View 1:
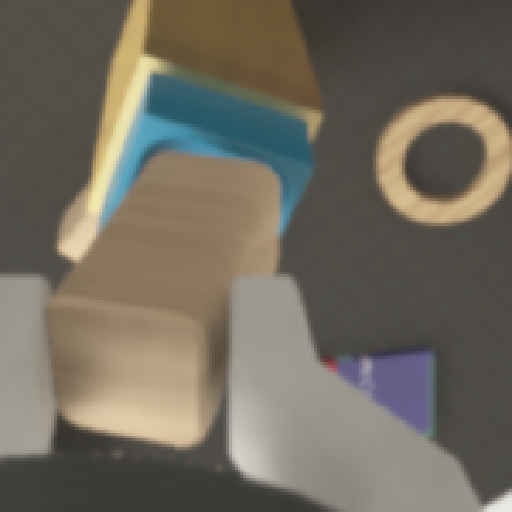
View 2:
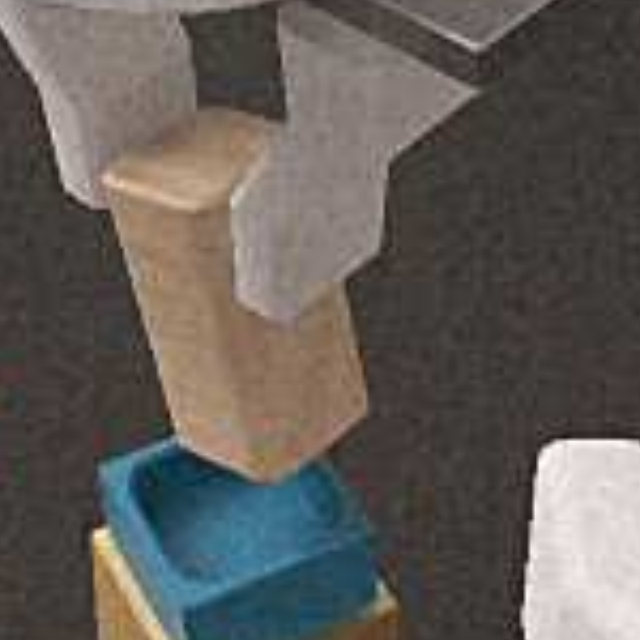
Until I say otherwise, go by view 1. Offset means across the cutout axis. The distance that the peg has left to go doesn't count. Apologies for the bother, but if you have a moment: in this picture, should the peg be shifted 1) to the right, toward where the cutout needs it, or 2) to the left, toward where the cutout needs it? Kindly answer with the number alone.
2

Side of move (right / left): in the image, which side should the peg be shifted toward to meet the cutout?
Left

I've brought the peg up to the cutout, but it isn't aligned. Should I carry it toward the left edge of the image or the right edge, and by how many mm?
The left edge, 2.7 mm

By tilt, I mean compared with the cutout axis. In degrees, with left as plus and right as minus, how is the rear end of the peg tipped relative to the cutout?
+15°

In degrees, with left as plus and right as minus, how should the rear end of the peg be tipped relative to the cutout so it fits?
-15°

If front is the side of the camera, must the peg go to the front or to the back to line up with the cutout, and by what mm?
To the back, 7.7 mm.

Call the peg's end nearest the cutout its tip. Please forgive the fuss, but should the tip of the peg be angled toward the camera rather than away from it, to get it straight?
Yes

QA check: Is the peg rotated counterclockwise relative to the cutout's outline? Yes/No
Yes
